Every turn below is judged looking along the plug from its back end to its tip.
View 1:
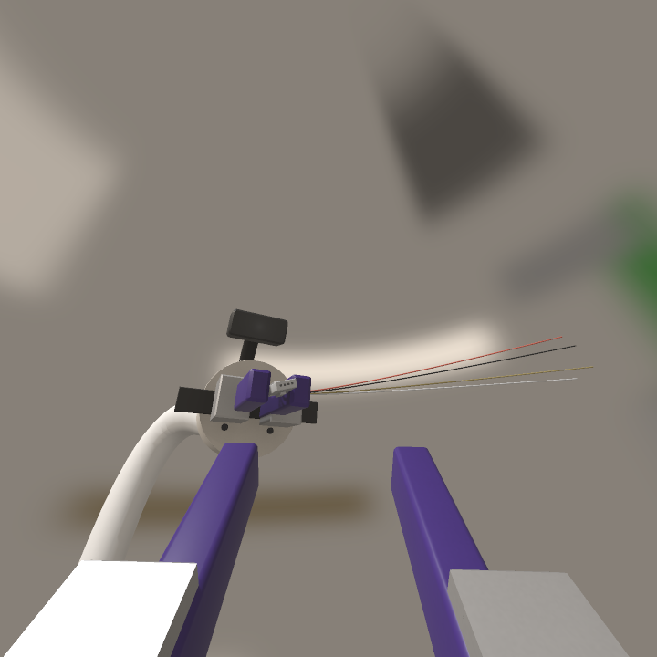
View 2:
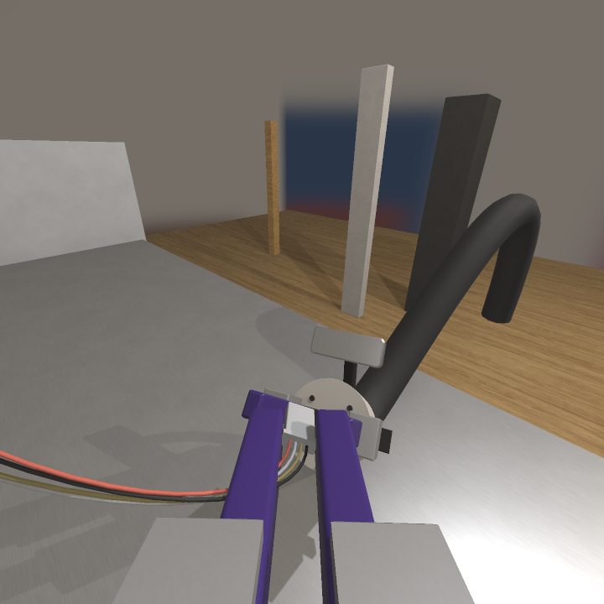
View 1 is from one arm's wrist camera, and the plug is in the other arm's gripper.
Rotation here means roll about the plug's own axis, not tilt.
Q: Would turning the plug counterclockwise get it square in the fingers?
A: yes

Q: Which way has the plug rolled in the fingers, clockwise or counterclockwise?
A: clockwise
